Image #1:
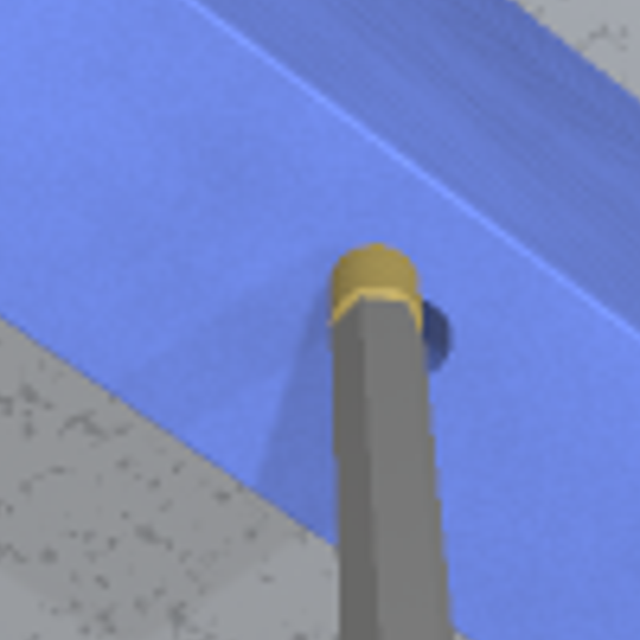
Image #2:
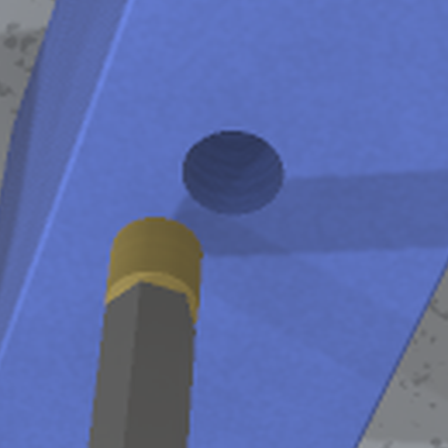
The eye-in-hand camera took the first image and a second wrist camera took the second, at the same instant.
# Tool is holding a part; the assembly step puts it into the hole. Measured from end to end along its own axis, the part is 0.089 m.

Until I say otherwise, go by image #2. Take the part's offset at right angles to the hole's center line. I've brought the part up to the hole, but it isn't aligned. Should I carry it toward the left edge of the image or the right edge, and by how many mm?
The right edge, 5.3 mm
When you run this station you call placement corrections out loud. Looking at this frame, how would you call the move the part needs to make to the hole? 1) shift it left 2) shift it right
2
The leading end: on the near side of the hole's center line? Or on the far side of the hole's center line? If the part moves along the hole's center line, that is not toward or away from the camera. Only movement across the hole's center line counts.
far side
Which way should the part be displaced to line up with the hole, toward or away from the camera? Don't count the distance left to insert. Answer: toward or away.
toward
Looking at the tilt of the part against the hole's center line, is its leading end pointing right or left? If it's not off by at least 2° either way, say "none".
none
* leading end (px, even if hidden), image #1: (373, 279)
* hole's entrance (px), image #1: (403, 339)
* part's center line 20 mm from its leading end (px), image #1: (382, 411)
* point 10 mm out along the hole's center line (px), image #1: (409, 403)
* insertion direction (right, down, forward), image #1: [-0.04, -0.37, 0.93]
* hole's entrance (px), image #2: (232, 173)
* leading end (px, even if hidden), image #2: (157, 246)
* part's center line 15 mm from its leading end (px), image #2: (145, 369)
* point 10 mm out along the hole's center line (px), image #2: (228, 250)
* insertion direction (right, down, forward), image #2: [0.09, -0.57, 0.82]
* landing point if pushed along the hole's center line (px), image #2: (159, 223)
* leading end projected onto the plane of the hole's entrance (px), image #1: (372, 260)
